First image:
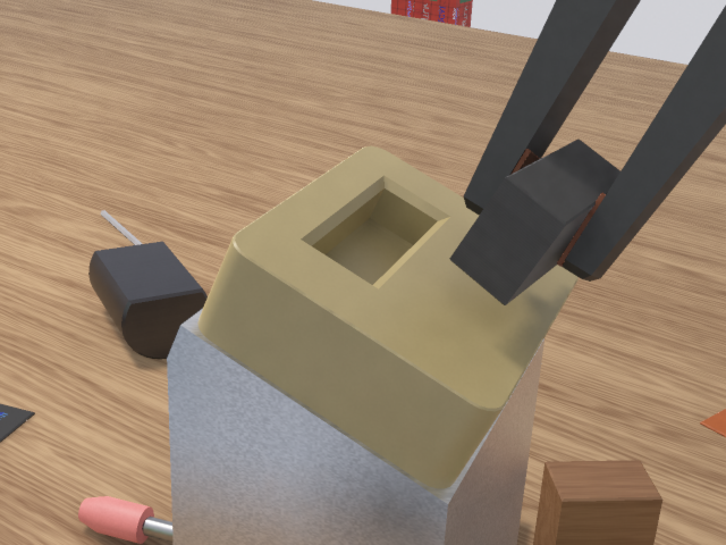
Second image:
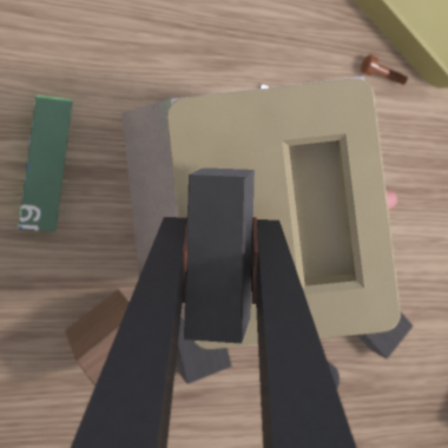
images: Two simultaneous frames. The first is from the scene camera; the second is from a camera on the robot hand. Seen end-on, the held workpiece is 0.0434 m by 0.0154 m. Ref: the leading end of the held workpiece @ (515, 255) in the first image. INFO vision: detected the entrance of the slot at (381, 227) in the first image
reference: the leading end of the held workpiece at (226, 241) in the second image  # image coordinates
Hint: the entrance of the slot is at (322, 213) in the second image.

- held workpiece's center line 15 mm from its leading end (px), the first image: (552, 205)
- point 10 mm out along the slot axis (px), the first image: (398, 192)
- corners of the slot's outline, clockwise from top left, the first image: (312, 241), (387, 181), (441, 214), (374, 280)
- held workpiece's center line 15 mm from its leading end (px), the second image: (219, 252)
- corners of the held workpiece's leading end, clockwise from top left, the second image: (204, 169), (253, 171), (249, 315), (200, 312)
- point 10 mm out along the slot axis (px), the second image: (325, 218)
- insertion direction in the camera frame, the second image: [0.04, 0.03, 1.00]
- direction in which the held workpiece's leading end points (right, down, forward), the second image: [0.12, 0.03, 0.99]
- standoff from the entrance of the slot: 10.1 mm
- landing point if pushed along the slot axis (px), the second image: (228, 235)
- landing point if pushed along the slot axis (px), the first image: (495, 289)
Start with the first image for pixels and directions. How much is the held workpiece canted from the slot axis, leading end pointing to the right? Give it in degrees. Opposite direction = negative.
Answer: -5
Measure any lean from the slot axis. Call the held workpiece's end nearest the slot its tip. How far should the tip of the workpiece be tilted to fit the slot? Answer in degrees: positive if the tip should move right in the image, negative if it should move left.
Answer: +5°
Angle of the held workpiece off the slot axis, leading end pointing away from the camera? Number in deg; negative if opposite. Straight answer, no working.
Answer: 1
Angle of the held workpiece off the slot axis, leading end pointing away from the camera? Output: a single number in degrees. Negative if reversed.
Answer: 1
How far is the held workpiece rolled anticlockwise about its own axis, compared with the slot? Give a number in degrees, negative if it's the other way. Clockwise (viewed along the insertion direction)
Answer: -8
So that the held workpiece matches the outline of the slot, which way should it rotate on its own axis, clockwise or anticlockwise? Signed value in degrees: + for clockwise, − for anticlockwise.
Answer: -8
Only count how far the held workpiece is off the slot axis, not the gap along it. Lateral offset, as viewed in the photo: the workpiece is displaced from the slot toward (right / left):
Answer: Right
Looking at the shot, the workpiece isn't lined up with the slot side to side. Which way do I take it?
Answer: Left
